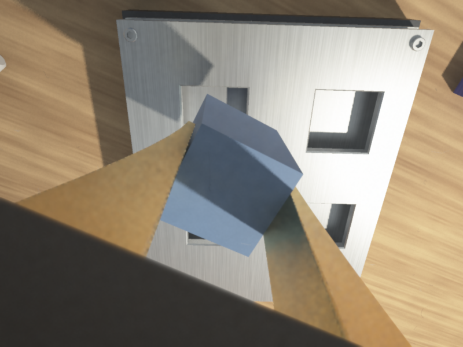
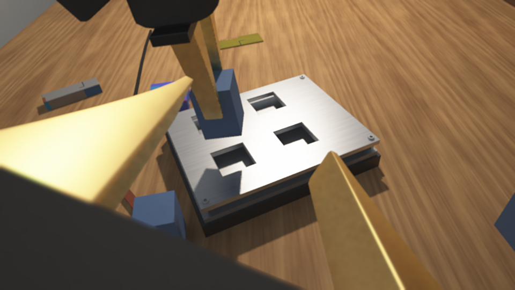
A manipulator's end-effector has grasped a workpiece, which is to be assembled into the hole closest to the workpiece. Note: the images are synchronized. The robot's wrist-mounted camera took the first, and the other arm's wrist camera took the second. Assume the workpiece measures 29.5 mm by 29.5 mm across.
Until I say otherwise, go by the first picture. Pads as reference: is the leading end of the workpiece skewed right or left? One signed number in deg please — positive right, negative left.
-2
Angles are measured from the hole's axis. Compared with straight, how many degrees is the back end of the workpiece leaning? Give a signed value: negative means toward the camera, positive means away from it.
-6°
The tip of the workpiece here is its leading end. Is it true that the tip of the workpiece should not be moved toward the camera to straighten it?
No
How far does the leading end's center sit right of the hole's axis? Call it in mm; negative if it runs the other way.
5.4
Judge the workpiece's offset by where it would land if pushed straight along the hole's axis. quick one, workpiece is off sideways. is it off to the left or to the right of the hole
to the right
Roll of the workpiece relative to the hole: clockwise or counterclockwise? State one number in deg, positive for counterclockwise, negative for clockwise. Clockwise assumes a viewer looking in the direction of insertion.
-26
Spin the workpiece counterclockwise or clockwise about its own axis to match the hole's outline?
counterclockwise
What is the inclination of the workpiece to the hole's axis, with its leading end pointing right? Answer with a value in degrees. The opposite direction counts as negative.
-2
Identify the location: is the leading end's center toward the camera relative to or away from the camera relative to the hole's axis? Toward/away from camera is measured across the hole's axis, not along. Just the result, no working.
toward
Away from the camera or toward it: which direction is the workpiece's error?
Toward the camera.
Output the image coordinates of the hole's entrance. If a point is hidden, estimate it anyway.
(214, 119)
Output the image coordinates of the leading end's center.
(224, 146)
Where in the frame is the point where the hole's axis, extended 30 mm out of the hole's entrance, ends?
(210, 145)
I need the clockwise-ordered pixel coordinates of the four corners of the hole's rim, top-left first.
(180, 86), (248, 88), (244, 149), (183, 148)
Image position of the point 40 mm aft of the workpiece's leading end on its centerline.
(227, 192)
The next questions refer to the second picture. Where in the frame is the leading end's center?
(225, 126)
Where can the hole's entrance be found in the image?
(233, 158)
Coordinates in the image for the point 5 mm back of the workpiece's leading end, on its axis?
(223, 121)
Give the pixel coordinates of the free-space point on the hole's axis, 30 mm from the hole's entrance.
(228, 131)
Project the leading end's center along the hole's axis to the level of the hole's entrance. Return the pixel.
(230, 154)
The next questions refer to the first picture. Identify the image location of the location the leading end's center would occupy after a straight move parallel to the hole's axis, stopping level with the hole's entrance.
(225, 118)
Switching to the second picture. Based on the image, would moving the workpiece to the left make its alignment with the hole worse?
Yes
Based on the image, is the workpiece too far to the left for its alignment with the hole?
Yes
